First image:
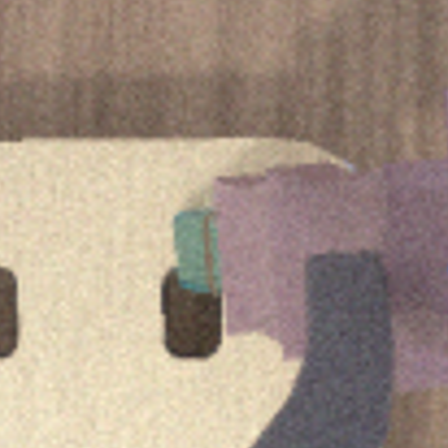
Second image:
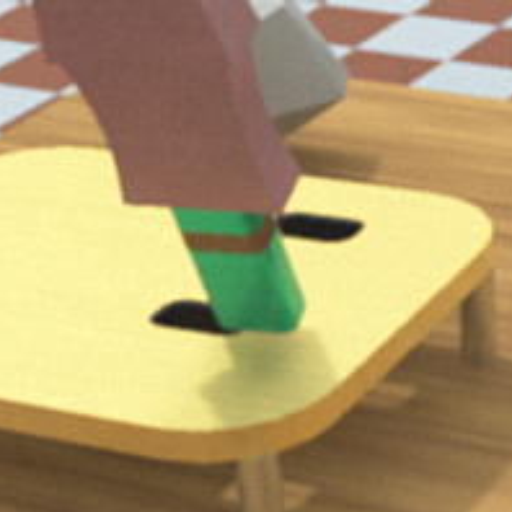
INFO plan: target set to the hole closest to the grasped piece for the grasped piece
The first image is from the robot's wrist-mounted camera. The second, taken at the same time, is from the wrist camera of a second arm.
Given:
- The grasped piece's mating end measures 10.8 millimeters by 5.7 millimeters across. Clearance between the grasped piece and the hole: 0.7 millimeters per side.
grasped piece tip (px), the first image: (193, 249)
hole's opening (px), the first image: (191, 312)
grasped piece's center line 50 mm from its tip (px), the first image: (338, 264)
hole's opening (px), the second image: (203, 317)
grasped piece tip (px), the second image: (263, 315)
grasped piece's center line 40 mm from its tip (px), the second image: (154, 46)
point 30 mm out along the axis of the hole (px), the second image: (171, 74)
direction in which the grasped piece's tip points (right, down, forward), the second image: [0.23, 0.57, 0.79]
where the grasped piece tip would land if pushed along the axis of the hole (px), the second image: (264, 329)
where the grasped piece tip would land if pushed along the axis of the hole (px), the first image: (194, 248)
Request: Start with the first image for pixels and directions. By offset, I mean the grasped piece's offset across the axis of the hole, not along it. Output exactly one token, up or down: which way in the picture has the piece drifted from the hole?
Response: up
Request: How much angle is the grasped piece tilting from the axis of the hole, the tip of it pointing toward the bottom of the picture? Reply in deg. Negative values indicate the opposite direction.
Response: 0
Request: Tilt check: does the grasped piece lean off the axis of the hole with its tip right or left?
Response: left
